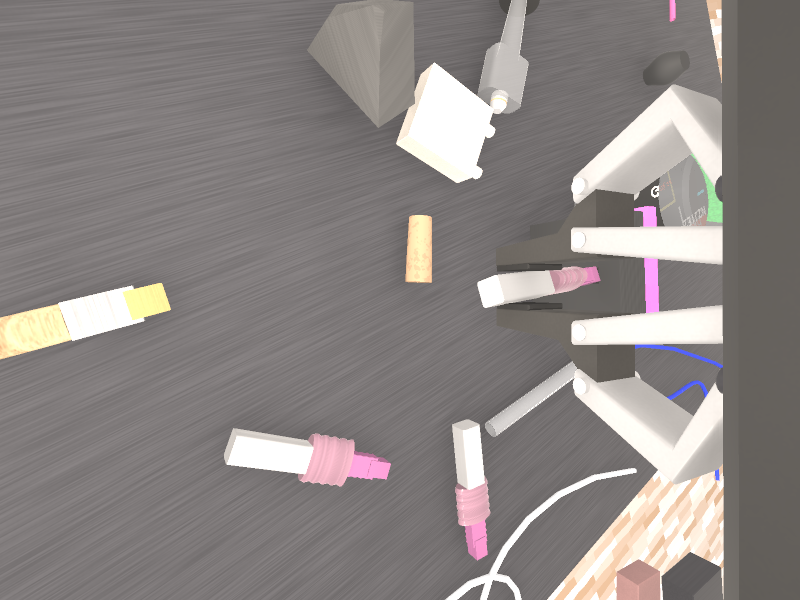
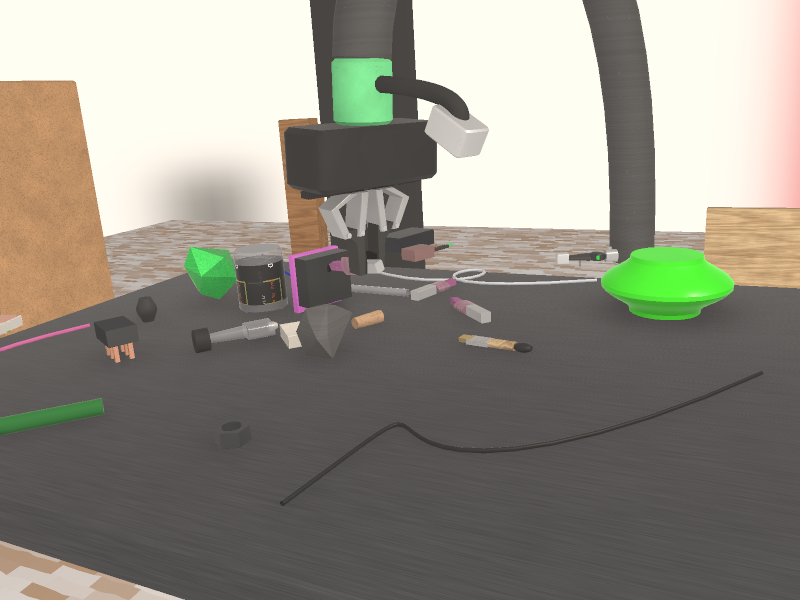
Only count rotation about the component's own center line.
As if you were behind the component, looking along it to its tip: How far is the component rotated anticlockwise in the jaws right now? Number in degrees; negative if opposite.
15
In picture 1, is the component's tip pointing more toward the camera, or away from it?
Away
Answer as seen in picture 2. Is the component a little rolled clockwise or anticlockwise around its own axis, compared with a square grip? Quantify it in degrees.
15° anticlockwise
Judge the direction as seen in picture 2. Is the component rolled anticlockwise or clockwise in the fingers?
Anticlockwise
